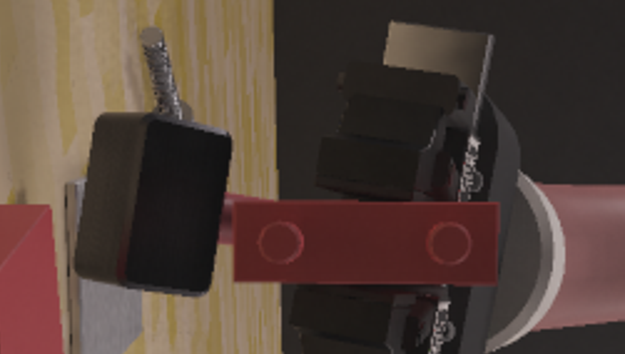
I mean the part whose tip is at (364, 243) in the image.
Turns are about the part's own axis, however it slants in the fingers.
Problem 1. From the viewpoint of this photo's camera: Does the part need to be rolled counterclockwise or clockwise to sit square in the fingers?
clockwise
